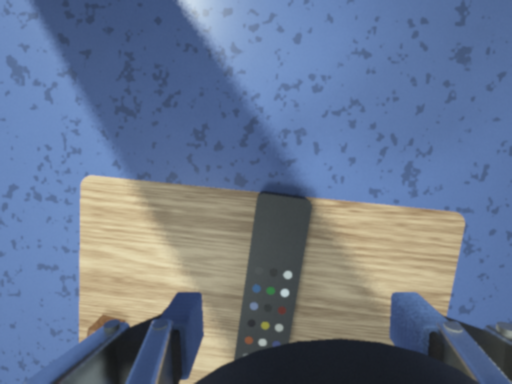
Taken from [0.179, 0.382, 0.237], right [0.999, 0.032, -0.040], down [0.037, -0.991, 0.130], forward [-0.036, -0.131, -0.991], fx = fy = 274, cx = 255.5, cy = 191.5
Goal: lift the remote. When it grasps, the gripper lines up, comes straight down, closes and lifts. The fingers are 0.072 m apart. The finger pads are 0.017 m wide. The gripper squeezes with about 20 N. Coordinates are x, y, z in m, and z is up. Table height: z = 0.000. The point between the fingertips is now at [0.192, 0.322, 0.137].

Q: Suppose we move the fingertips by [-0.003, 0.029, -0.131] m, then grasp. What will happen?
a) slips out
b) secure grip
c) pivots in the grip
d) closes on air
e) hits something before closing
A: b

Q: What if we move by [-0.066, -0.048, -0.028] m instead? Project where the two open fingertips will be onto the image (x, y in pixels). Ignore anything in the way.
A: [91, 363] and [227, 364]

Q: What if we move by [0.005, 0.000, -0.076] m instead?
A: [236, 249] and [346, 249]
